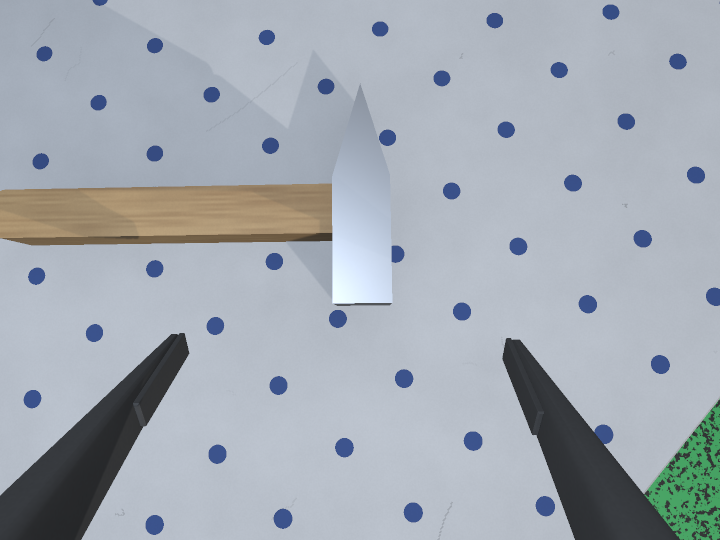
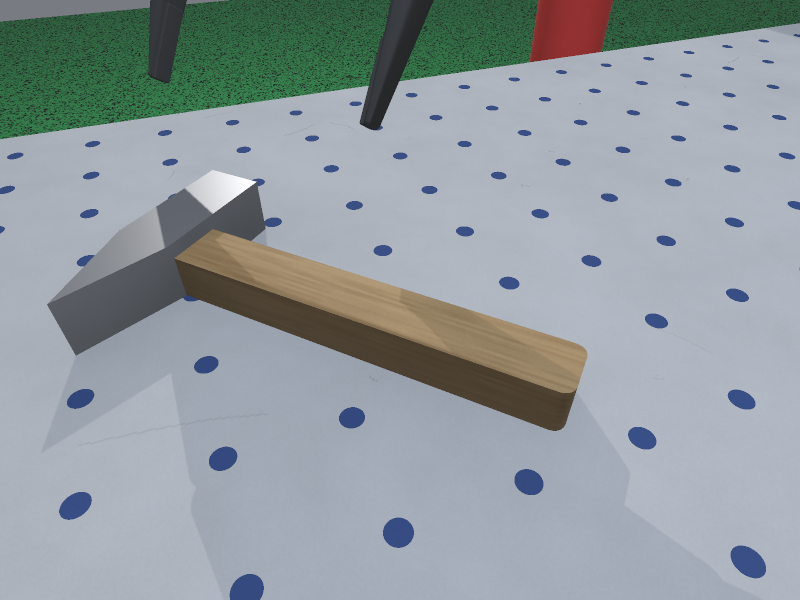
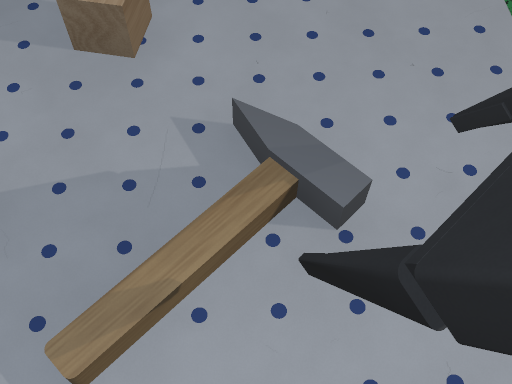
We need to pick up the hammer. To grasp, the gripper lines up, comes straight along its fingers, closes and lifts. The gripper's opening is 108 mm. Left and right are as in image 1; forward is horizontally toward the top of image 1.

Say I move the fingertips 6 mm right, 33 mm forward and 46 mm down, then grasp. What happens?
It's held firmly, and lifts cleanly.
